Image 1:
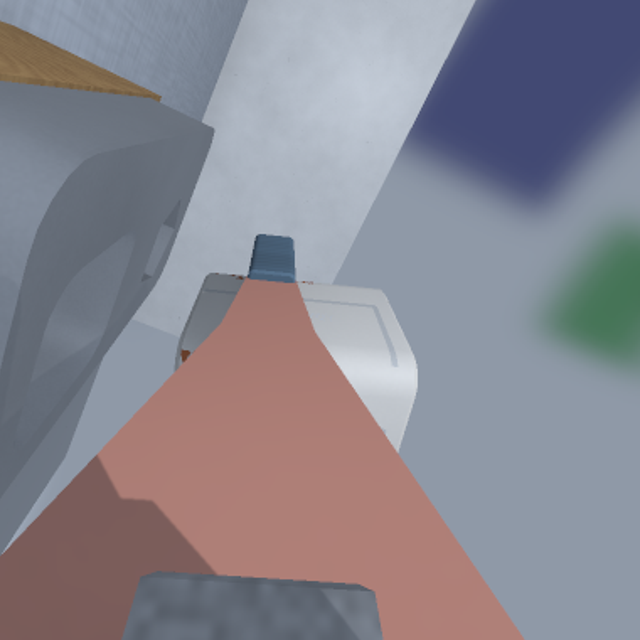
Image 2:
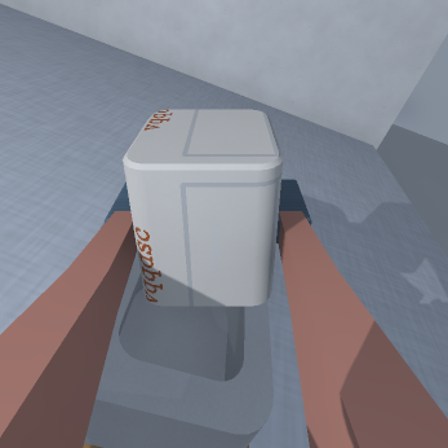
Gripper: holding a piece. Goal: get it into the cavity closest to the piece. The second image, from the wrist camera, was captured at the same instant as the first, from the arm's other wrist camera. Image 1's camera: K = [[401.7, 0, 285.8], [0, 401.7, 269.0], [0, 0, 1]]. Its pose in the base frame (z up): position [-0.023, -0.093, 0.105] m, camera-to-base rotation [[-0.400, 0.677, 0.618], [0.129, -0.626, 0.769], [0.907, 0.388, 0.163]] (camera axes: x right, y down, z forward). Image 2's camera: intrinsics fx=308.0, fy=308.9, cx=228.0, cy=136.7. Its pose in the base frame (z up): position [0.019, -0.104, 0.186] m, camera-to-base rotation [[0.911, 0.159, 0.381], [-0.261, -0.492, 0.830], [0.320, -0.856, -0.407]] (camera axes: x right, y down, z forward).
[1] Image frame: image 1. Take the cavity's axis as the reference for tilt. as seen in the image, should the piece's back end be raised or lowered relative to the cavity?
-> it should be lowered.
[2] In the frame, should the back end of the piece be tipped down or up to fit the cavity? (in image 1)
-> down
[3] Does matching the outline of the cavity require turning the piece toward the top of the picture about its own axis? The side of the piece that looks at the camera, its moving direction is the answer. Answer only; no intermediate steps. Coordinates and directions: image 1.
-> Yes
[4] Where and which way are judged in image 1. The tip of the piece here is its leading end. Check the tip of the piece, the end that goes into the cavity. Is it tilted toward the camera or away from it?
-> Away from it
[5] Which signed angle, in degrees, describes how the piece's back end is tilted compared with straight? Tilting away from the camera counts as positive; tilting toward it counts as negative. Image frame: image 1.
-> -11.7°
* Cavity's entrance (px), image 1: (83, 328)
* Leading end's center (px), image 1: (193, 368)
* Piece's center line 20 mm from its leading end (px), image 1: (279, 375)
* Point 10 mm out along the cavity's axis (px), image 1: (127, 344)
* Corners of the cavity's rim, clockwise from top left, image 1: (56, 288), (142, 221), (98, 350), (5, 471)
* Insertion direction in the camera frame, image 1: [-0.91, -0.39, -0.16]
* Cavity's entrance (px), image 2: (189, 306)
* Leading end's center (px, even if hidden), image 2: (210, 256)
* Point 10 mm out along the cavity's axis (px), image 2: (197, 288)
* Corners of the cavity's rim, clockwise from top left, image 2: (150, 247), (245, 275), (243, 388), (109, 352)
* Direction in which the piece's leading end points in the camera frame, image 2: [0.00, 0.91, 0.42]
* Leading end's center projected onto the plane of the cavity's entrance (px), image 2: (189, 306)
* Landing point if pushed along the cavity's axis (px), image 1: (83, 327)
